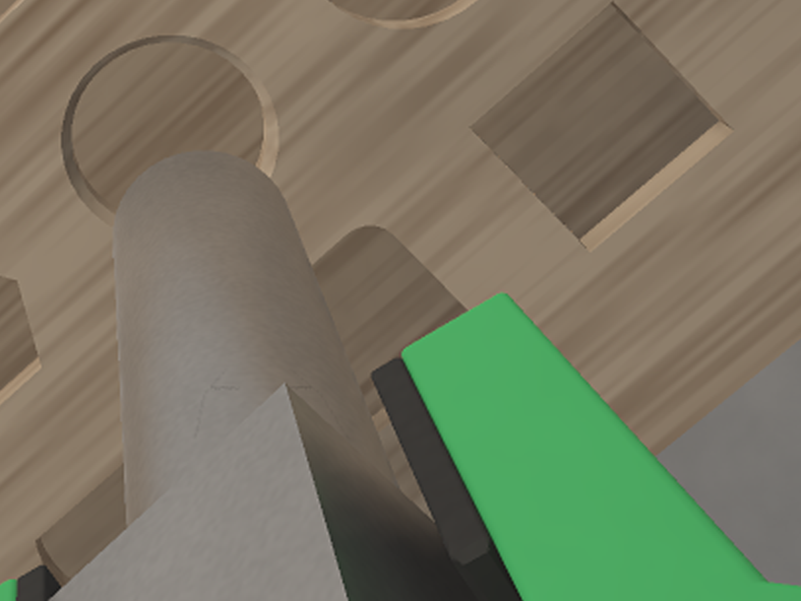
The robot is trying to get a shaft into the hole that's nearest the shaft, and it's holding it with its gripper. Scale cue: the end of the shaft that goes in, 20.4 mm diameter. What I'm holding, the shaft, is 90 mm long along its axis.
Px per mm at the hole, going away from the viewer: 7.7
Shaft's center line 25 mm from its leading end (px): (223, 333)
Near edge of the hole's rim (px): (147, 47)
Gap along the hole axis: 17.2 mm
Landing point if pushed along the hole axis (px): (189, 183)

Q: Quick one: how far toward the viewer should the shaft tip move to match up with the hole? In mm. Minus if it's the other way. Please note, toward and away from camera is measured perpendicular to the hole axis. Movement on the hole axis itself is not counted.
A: 6.0

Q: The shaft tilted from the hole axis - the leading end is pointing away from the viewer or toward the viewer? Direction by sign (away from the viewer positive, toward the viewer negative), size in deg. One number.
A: 1

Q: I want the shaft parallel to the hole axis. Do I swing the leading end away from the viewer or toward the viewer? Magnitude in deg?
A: 1° toward
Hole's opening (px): (169, 140)
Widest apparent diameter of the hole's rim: 197 px
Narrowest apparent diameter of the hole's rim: 187 px
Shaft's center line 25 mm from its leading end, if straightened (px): (227, 338)
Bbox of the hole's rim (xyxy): [72, 45, 268, 232]

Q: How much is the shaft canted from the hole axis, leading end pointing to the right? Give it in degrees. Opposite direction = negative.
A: 1
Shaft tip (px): (202, 236)
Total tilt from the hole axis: 1°
